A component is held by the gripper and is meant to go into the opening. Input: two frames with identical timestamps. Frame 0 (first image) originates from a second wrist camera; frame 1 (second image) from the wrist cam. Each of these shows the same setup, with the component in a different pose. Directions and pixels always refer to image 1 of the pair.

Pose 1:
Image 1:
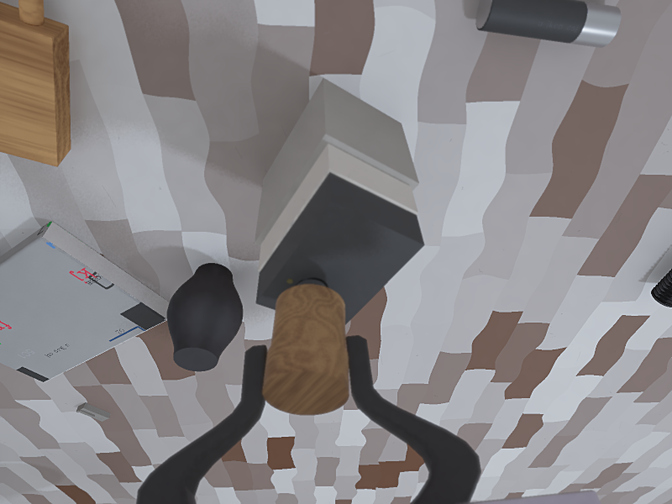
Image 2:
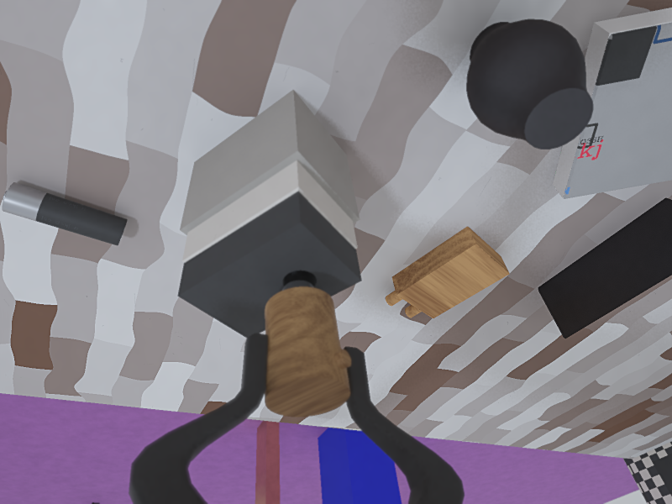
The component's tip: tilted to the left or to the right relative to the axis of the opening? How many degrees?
2° right
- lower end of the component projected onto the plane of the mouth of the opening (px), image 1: (311, 285)

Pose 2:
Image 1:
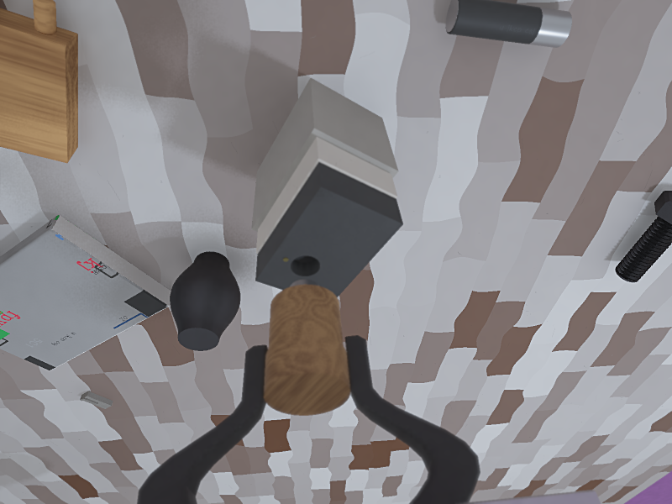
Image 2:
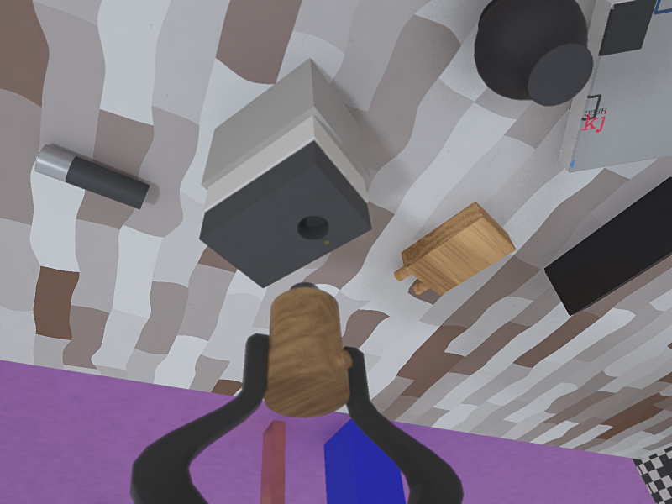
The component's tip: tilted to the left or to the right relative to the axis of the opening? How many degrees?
0°
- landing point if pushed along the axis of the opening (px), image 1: (303, 246)

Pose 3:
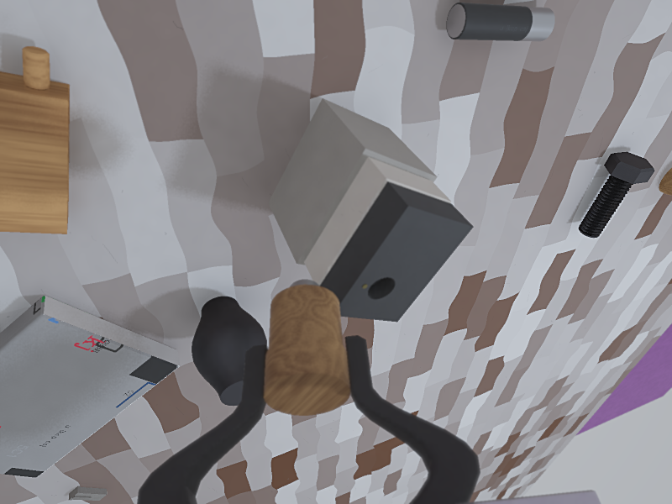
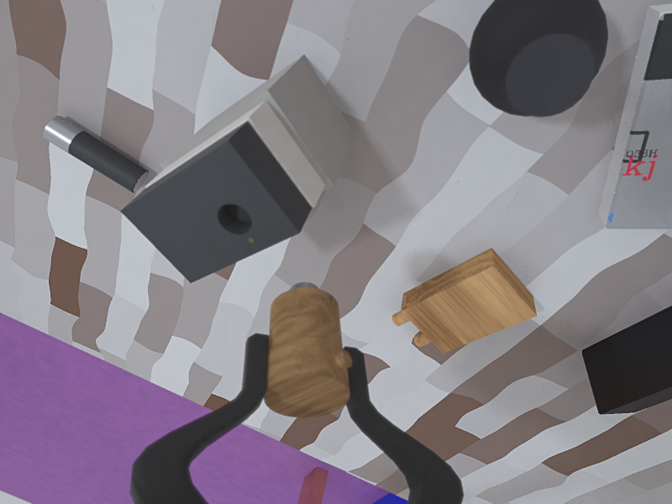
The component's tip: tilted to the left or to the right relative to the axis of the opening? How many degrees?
17° right
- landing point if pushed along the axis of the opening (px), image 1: (303, 286)

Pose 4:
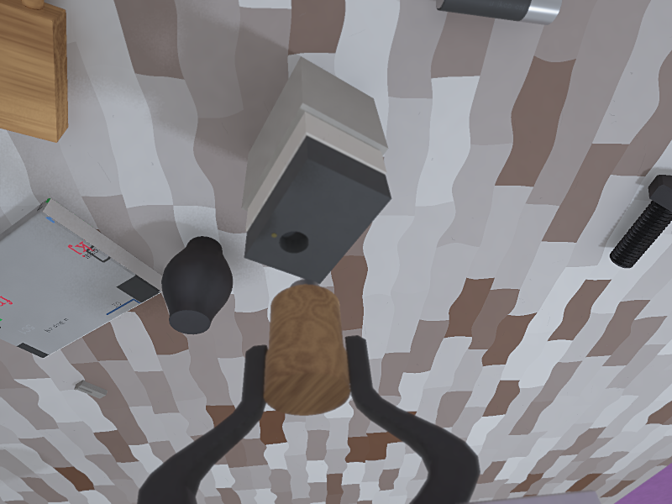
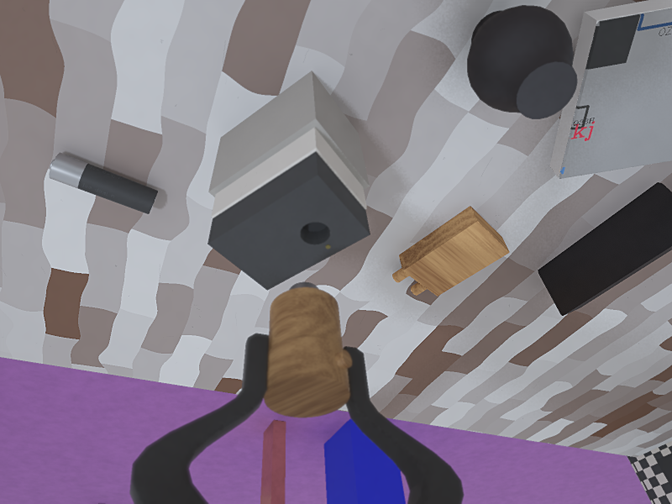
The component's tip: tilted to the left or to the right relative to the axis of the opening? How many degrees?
0°
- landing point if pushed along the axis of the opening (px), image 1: (303, 235)
